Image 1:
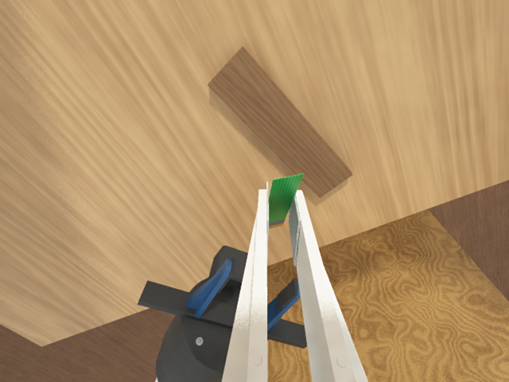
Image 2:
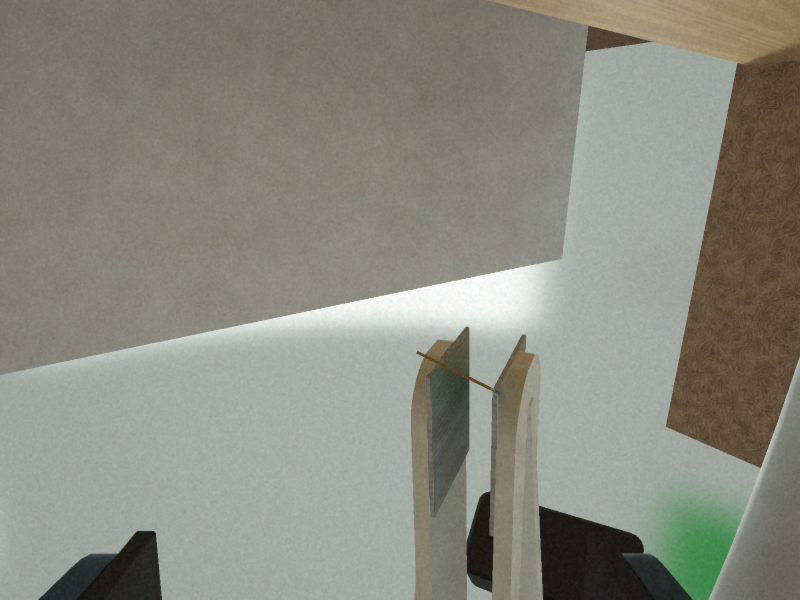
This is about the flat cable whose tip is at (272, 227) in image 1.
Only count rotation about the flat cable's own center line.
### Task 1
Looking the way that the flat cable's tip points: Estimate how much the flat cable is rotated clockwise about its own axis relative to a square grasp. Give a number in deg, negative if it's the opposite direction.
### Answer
-16
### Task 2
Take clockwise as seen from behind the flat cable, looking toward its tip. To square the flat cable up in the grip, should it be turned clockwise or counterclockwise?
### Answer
clockwise
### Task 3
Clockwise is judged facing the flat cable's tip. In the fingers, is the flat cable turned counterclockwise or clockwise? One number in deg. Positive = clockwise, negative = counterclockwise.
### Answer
+16
